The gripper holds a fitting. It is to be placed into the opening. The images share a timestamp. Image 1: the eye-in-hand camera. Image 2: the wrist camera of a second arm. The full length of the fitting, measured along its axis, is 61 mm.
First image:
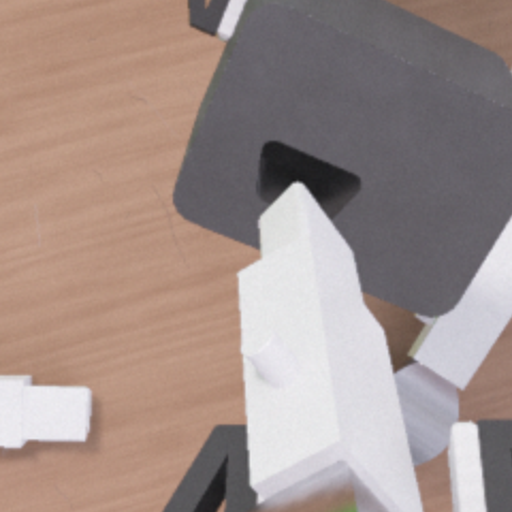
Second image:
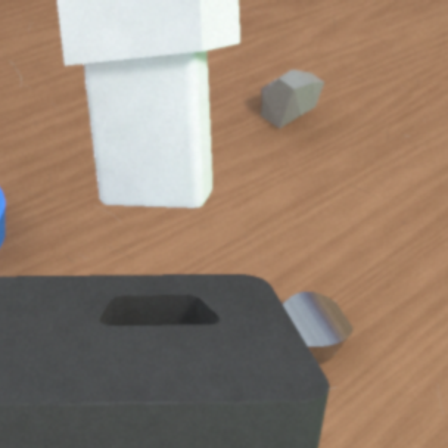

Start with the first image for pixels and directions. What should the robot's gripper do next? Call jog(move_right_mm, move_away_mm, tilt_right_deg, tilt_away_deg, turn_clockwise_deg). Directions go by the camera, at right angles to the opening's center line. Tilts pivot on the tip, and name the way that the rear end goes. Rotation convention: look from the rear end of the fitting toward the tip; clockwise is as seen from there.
jog(0.0, 0.1, -5, -5, -33)
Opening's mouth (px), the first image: [303, 185]
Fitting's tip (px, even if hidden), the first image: [302, 231]
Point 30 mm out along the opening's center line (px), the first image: [301, 319]
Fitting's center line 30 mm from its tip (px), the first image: [330, 423]
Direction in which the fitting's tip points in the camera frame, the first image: [-0.09, -0.54, 0.84]
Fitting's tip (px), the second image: [162, 197]
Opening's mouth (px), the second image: [157, 309]
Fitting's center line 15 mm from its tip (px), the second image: [149, 31]
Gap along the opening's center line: 12.3 mm
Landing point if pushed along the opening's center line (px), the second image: [158, 309]
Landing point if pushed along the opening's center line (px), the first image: [303, 185]
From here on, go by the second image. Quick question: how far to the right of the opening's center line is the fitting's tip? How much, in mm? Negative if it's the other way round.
0.0
